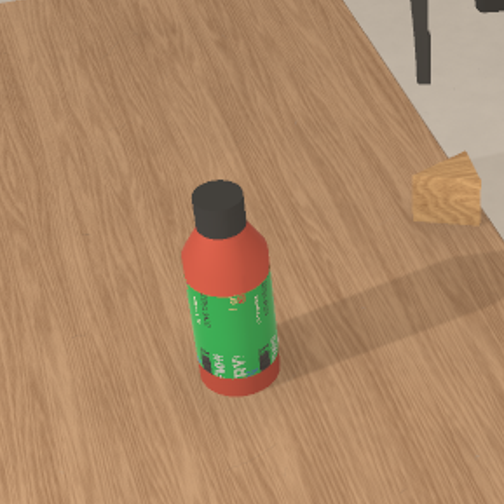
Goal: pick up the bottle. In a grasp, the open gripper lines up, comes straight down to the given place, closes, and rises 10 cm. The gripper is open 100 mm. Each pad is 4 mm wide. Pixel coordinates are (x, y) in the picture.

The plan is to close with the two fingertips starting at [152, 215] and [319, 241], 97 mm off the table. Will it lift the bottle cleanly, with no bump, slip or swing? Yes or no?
No
